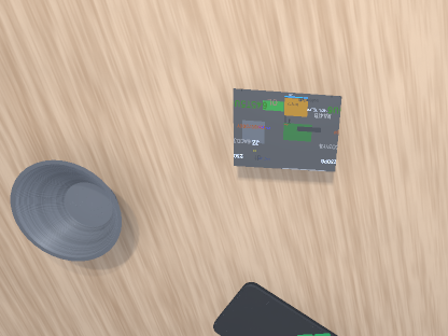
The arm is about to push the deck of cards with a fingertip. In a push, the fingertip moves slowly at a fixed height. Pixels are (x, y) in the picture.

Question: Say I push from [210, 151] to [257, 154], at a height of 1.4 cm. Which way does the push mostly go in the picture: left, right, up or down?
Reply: right

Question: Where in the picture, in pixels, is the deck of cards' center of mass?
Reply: [286, 131]

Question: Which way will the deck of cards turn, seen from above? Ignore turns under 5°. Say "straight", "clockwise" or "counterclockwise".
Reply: counterclockwise
